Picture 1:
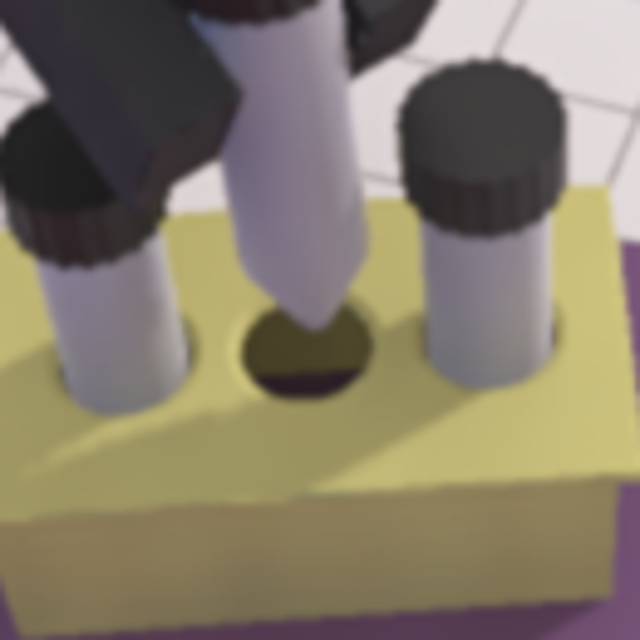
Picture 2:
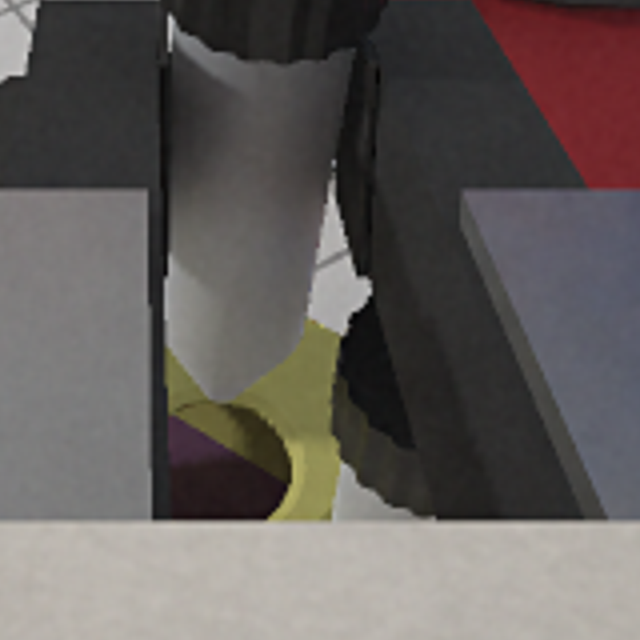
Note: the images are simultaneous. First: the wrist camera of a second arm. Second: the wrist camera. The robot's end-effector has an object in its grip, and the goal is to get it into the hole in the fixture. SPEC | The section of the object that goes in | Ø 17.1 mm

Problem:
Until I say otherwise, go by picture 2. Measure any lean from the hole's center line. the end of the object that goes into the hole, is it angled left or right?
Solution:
left

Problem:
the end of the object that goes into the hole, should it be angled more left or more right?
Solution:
right

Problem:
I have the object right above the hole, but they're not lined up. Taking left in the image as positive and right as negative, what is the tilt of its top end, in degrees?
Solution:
-2°

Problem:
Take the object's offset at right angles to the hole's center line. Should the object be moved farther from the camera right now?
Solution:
No
